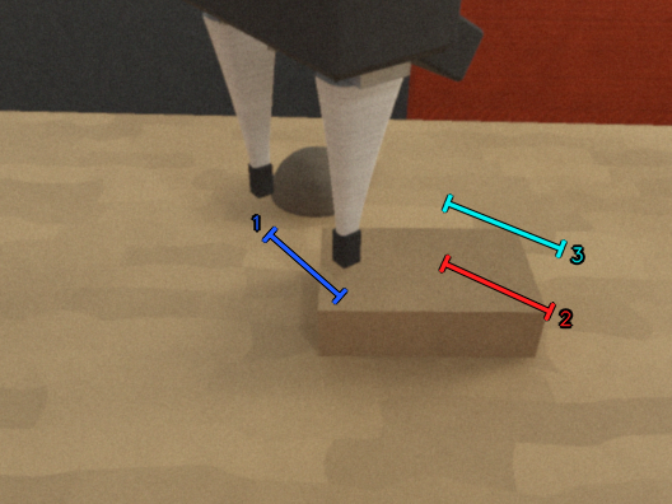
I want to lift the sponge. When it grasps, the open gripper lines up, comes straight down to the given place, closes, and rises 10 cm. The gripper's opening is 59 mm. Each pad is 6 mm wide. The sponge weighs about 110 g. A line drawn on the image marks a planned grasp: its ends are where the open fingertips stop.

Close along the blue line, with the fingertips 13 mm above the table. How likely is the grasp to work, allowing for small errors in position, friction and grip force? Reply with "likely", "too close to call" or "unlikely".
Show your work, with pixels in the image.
Open fingertips: (269, 234) and (339, 296)
Way in: a finger hits the sponge at (333, 279).
Answer: unlikely
